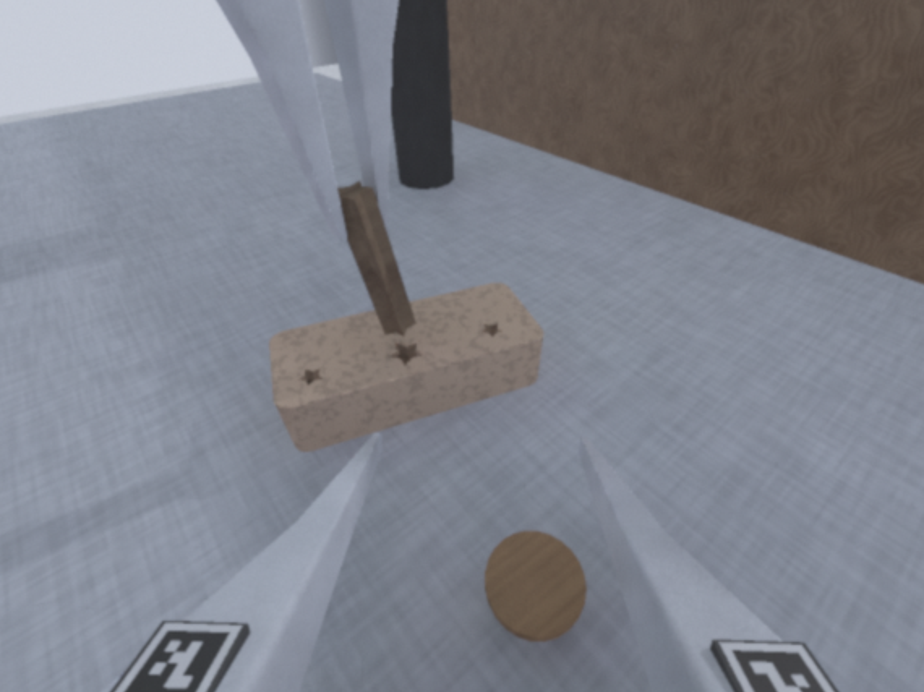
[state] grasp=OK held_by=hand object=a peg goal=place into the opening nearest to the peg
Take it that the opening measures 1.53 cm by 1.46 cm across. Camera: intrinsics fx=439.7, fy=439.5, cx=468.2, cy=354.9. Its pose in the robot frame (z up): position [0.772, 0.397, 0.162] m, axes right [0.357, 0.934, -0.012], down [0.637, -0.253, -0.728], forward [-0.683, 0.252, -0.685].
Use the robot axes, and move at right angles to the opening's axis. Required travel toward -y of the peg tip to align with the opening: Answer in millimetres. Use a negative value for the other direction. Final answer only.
-0.1

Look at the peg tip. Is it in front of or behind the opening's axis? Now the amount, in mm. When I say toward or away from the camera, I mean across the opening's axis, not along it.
Behind, 6.4 mm

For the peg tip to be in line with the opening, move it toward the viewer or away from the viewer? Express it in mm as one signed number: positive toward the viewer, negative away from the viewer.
6.4

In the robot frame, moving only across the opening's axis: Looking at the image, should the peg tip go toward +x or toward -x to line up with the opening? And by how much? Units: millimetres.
+x, 6.5 mm

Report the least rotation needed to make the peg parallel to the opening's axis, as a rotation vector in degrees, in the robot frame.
[-9, 0, 0]

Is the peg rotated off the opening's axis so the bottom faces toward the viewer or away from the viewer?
Away

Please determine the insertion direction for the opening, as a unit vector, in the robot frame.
[0.00, 0.00, -1.00]

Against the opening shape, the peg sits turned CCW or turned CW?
CCW

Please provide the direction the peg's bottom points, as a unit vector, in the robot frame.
[0.00, 0.15, -0.99]
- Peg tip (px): (399, 326)
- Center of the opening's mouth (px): (406, 351)
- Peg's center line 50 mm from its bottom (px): (362, 224)
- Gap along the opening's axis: 9.7 mm
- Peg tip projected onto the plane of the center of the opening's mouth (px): (402, 342)
